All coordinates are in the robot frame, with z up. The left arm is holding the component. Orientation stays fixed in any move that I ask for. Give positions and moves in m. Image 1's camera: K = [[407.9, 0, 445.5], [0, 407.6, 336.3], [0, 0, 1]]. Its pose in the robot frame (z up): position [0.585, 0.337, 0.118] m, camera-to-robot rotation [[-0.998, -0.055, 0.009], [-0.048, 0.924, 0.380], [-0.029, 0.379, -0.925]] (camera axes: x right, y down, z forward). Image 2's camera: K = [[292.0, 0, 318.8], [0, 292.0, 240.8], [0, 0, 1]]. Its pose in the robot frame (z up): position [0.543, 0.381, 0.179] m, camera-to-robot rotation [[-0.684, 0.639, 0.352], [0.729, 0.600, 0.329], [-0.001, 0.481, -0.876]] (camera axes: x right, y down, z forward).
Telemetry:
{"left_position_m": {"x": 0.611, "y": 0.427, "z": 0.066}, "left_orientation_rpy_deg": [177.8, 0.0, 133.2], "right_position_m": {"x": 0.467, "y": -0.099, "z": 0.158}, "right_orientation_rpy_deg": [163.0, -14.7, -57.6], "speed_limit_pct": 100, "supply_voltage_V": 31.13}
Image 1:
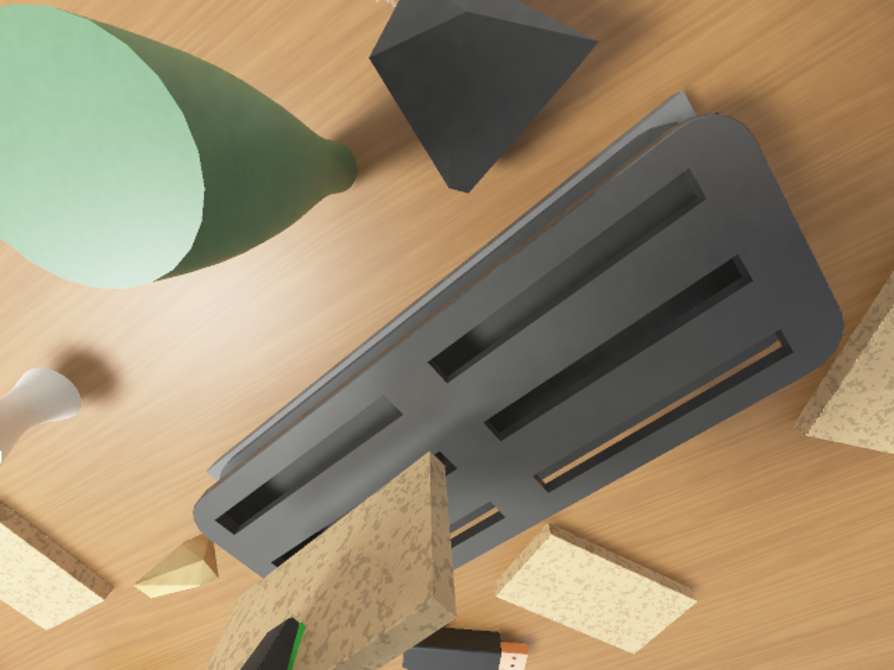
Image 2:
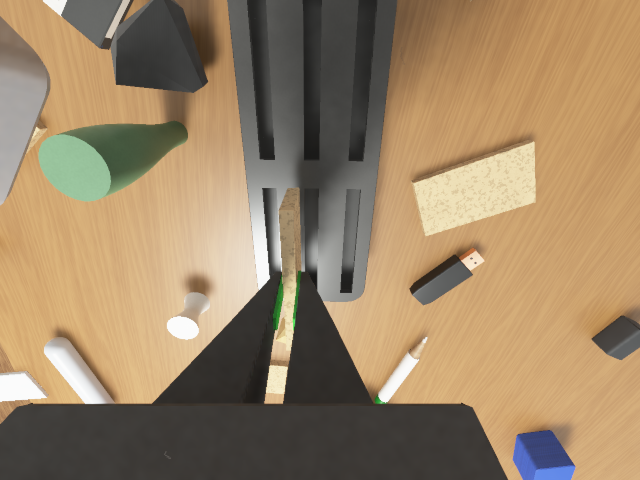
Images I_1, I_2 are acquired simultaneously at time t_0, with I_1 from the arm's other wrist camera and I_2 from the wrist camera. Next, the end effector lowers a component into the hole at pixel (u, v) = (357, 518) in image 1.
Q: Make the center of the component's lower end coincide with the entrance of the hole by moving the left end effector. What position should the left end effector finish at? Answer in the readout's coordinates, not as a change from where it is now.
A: {"x": 0.609, "y": 0.437, "z": 0.052}

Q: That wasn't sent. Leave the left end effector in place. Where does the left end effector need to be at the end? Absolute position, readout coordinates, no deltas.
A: {"x": 0.611, "y": 0.427, "z": 0.066}
